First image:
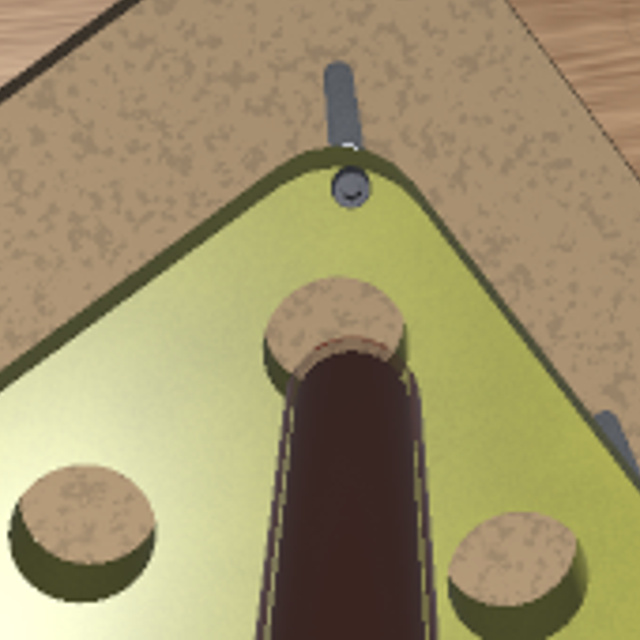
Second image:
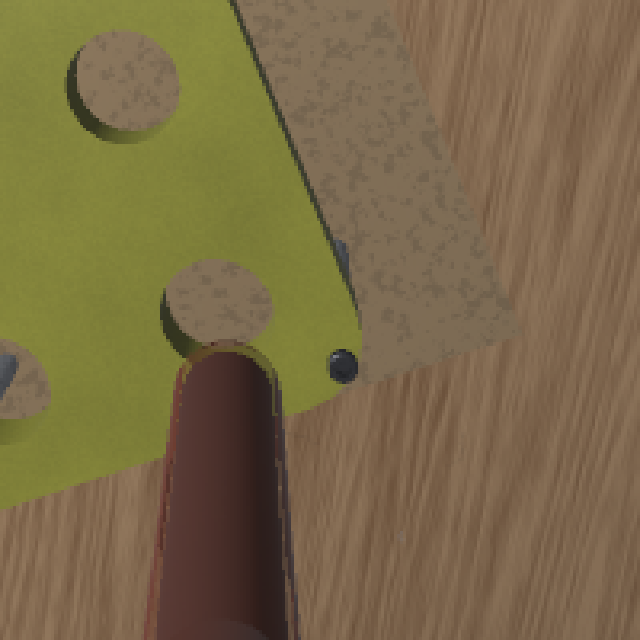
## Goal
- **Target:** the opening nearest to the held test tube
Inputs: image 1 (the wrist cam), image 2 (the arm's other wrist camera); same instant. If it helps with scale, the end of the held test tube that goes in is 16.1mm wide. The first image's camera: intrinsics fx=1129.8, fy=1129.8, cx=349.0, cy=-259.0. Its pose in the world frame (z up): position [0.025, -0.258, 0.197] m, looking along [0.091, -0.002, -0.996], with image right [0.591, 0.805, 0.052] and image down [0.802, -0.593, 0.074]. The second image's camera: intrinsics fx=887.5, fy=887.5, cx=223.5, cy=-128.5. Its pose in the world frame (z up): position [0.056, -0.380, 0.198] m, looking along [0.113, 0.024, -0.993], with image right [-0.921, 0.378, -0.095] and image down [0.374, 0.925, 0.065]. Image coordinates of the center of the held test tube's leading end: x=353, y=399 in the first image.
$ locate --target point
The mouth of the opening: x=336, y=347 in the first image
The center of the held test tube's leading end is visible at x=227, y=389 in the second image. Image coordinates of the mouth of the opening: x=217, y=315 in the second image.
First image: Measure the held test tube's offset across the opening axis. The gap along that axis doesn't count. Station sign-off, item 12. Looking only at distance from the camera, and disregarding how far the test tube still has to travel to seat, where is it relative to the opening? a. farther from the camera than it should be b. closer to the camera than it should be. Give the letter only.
b
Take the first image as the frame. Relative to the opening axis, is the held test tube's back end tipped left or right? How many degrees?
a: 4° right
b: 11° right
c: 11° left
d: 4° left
d
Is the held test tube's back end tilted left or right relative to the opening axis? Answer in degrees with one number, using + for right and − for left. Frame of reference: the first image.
-4
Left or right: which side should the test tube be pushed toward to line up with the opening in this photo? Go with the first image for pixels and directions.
left
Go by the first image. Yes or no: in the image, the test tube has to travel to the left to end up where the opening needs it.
Yes
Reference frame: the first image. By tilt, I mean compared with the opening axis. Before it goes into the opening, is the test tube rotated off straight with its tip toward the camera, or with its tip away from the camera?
It's rotated with its tip away from the camera.
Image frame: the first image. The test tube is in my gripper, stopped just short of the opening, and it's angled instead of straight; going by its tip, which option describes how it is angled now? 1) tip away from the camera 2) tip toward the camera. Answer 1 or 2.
1
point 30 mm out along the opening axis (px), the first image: x=347, y=519
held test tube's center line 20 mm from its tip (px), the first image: x=350, y=517
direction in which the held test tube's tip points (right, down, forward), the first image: [0.02, -0.01, 1.00]
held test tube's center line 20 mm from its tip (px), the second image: x=225, y=482
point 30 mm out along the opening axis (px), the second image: x=194, y=439
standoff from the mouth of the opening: 16.0 mm
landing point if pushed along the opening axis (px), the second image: x=236, y=328
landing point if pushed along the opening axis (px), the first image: x=346, y=320
